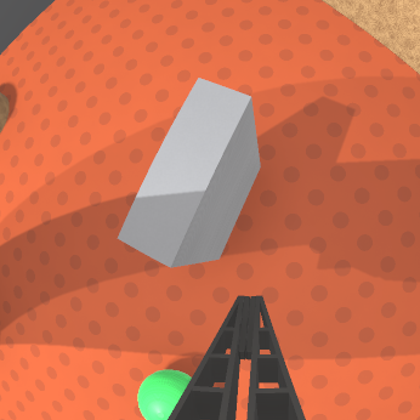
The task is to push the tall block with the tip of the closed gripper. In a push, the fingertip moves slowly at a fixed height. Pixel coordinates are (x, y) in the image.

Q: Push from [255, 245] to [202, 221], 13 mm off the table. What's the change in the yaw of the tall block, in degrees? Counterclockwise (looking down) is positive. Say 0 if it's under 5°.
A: -32
